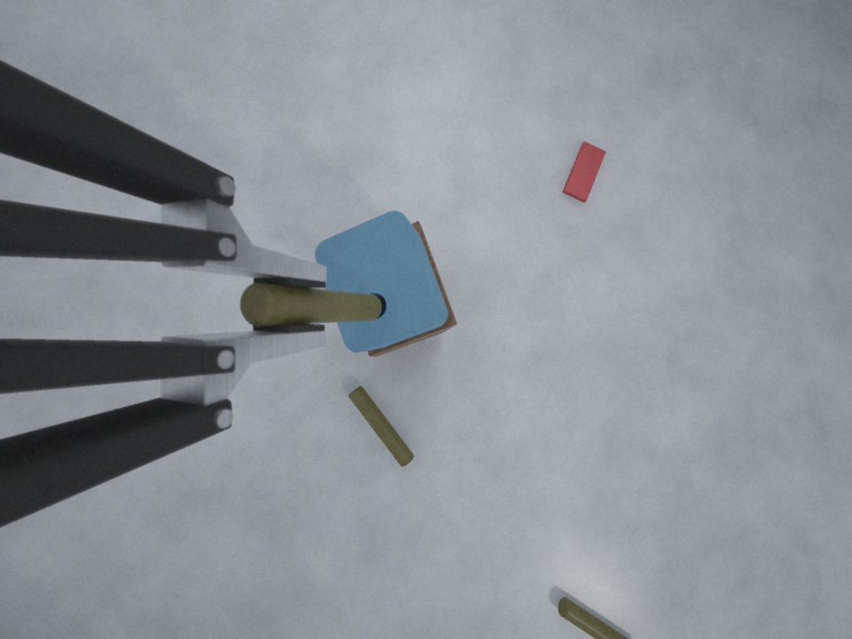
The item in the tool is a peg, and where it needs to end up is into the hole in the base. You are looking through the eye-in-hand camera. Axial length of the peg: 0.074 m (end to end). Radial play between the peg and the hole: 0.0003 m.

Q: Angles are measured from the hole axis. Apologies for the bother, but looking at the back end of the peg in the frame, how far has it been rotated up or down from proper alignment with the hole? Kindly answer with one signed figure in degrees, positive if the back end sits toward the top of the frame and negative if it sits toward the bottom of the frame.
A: -3.7°

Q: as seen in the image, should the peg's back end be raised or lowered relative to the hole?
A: it should be raised.

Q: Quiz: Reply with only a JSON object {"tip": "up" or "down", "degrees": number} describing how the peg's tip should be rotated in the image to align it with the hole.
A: {"tip": "down", "degrees": 3.7}

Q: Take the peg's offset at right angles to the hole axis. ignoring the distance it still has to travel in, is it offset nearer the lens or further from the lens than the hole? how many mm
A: nearer the lens, 2 mm

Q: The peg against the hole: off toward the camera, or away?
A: toward the camera

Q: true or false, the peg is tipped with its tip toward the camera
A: true

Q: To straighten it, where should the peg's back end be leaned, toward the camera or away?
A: It should be leaned toward the camera.

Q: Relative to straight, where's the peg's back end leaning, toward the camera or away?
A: It's leaning away from the camera.

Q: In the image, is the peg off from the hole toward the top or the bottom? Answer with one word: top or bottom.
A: bottom

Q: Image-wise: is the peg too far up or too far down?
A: Too far down
